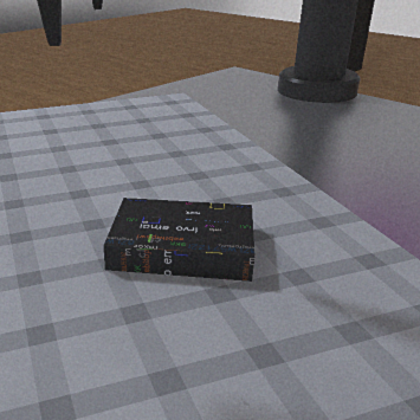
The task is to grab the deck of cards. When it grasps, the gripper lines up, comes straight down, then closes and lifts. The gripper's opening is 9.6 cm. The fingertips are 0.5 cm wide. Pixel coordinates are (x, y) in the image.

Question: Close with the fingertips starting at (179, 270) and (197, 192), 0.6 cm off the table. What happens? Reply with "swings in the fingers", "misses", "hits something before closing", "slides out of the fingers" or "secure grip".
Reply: secure grip
